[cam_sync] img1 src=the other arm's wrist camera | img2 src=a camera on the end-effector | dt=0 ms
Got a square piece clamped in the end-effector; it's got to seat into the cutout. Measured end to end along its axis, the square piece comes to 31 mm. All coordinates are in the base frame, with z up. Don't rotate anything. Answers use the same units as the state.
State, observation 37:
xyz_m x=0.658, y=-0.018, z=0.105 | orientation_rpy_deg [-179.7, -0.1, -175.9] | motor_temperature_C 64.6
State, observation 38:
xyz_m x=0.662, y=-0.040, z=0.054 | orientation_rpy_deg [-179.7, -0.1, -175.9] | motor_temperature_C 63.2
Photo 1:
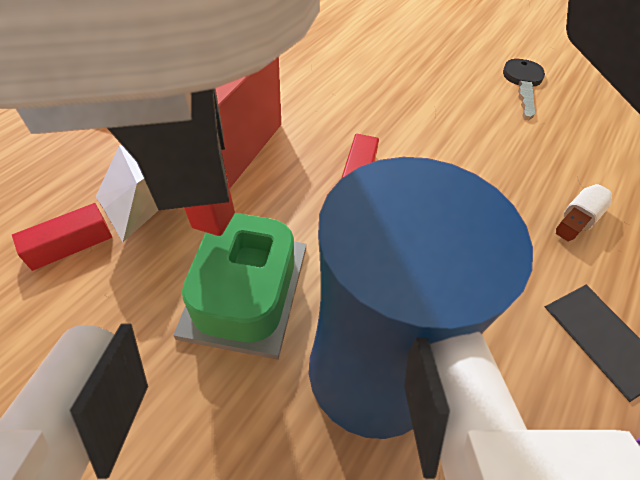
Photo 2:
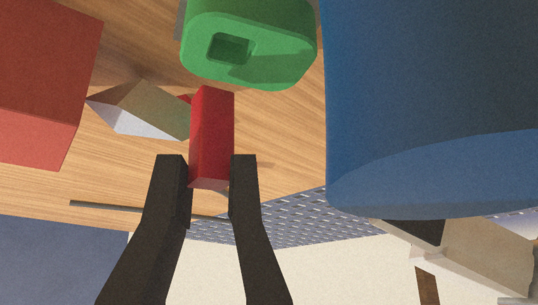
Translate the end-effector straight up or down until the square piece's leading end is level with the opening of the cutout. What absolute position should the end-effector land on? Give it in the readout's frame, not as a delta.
x=0.662, y=-0.040, z=0.044
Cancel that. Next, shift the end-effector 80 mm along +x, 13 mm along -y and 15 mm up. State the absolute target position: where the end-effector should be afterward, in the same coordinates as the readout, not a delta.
x=0.742, y=-0.053, z=0.069
